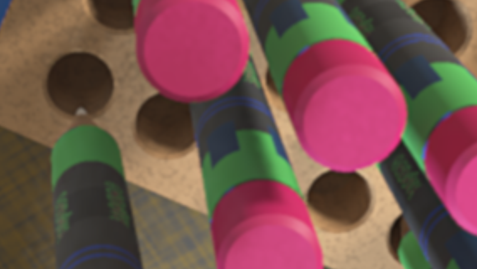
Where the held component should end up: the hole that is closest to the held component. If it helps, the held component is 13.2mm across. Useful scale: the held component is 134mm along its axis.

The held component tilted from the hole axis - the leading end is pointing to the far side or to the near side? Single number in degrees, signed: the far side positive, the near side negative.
+0.6
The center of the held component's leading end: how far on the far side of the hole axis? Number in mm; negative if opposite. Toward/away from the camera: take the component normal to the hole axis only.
+5
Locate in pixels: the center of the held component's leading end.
(81, 111)
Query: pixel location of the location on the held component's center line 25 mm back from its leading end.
(85, 151)
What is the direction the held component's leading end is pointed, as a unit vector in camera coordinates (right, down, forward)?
[-0.07, -0.36, 0.93]
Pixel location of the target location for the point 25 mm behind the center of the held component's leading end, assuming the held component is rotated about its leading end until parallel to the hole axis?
(76, 151)
